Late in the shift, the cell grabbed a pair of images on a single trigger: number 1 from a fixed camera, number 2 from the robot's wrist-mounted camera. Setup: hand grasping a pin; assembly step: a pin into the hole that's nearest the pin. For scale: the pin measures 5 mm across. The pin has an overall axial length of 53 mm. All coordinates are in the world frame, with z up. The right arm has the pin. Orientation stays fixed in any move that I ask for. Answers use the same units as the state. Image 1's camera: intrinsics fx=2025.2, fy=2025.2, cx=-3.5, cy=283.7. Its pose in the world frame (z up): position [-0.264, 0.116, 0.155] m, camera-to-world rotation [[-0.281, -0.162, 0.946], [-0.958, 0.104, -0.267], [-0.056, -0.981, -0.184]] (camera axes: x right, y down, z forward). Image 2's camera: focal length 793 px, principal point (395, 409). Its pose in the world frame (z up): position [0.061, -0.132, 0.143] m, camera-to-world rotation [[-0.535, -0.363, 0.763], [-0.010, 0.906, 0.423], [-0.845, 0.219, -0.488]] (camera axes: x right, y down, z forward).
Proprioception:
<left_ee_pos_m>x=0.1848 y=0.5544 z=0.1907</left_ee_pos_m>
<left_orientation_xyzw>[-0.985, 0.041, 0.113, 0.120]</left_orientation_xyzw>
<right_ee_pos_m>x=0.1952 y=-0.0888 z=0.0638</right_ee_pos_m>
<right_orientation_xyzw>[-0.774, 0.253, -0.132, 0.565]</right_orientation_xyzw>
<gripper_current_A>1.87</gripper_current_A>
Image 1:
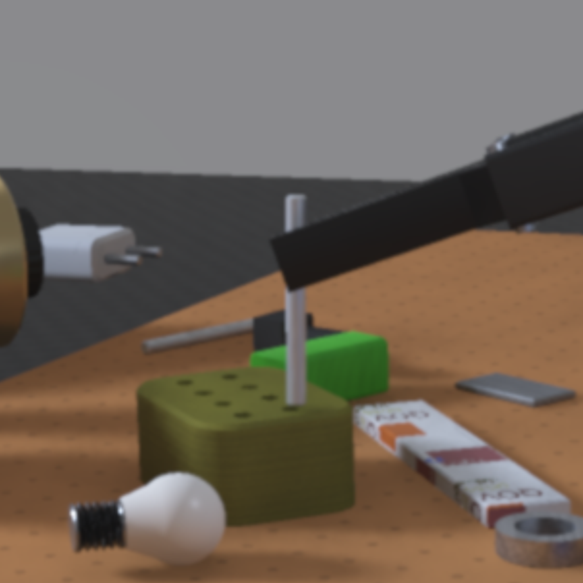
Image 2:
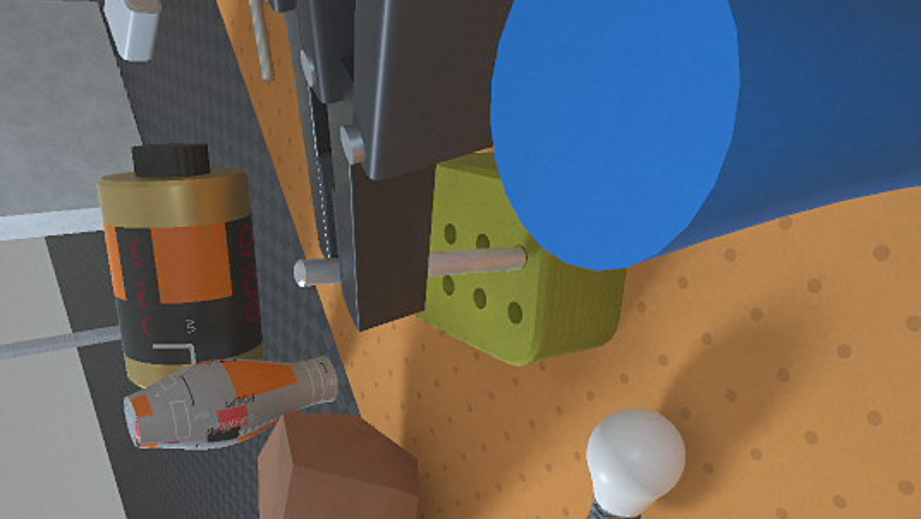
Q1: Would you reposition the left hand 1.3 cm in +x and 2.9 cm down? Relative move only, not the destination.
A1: x=0.0130 y=0.0000 z=-0.0290
